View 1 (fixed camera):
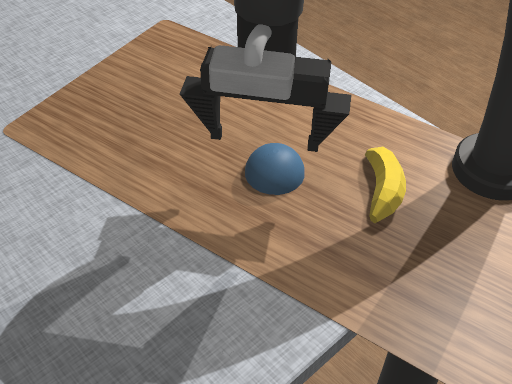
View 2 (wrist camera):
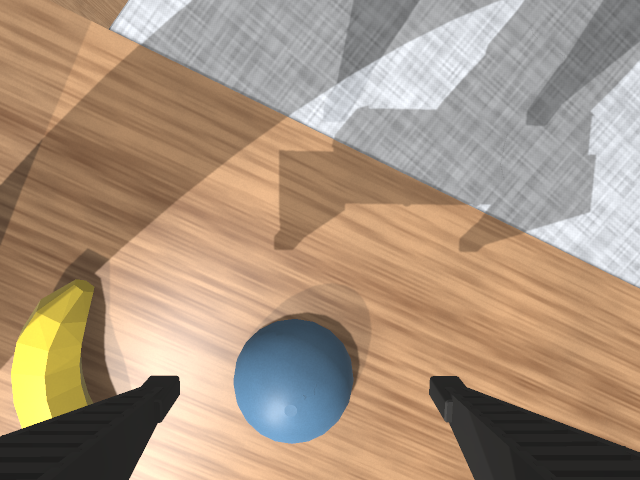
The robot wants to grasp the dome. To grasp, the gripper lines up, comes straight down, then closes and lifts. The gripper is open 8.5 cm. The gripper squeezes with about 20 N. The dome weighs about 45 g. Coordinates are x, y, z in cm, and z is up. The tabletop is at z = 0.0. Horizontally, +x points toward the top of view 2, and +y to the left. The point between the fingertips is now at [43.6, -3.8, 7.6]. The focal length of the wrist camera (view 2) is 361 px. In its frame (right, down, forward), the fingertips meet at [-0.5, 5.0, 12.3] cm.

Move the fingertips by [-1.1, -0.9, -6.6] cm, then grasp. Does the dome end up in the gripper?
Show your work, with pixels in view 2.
Open fingertips: [243, 339] and [404, 340]
Their height above the table: 1.0 cm
Way in: clear.
The fingers overlap it by 1.3 cm from their tips.
They only catch its edge, so the first finger pushes it aside.
Answer: No
